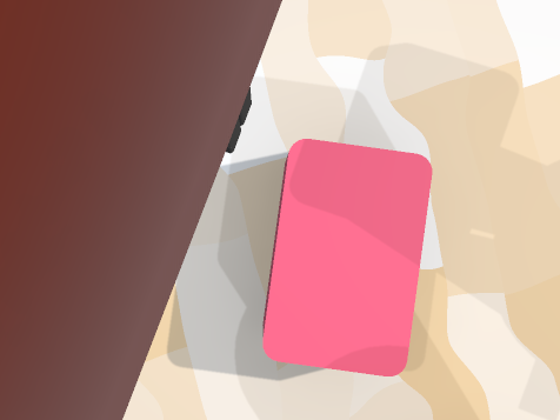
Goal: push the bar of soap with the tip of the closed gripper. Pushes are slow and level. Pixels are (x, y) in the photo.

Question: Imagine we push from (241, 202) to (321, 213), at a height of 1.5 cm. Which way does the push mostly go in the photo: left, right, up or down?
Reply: right

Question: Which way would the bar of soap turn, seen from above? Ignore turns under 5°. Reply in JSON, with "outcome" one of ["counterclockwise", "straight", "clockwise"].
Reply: {"outcome": "clockwise"}
